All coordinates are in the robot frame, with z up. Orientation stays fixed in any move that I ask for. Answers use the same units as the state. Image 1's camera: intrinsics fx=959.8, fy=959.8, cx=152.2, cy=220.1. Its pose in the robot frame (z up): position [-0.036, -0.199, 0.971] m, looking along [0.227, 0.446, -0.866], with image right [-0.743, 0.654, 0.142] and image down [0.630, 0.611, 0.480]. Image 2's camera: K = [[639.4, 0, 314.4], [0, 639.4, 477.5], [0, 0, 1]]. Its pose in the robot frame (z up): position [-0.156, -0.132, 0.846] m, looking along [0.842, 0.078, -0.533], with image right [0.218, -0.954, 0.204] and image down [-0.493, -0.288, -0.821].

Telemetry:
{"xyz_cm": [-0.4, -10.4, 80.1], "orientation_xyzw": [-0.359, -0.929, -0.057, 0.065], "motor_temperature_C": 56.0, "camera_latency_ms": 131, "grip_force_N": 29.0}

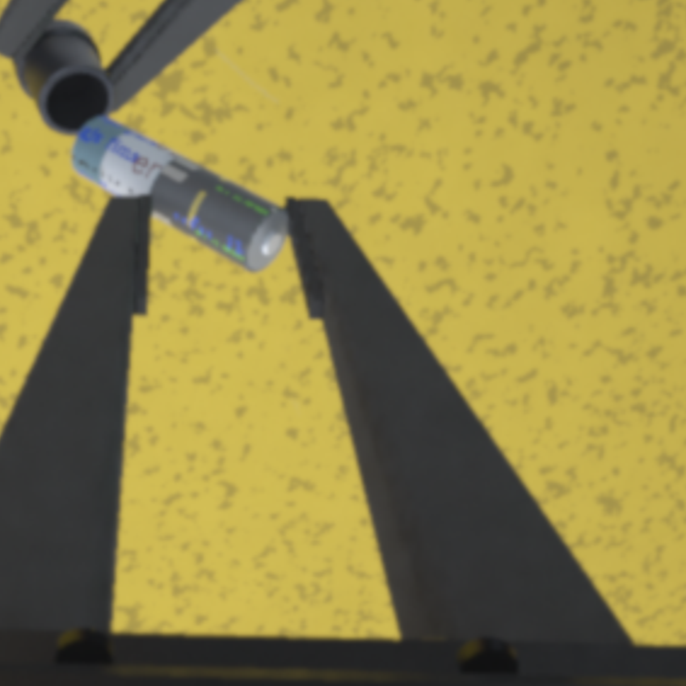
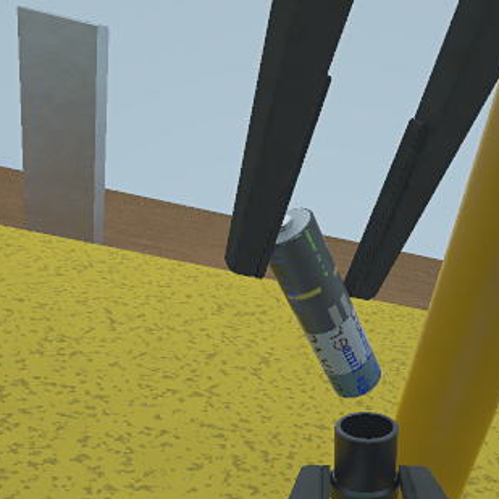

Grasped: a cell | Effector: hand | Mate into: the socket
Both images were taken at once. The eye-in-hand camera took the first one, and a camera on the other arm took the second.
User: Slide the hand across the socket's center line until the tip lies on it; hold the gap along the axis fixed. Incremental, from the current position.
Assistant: [-0.3, -0.3, 0.1]
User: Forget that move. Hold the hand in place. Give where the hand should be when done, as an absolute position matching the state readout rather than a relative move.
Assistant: [-0.4, -10.4, 80.1]
